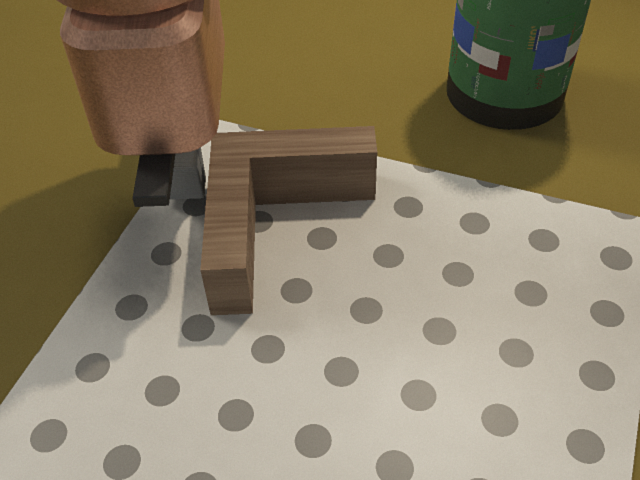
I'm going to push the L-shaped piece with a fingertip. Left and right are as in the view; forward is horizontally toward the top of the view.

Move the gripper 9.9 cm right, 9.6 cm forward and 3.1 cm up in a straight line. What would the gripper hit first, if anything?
The L-shaped piece
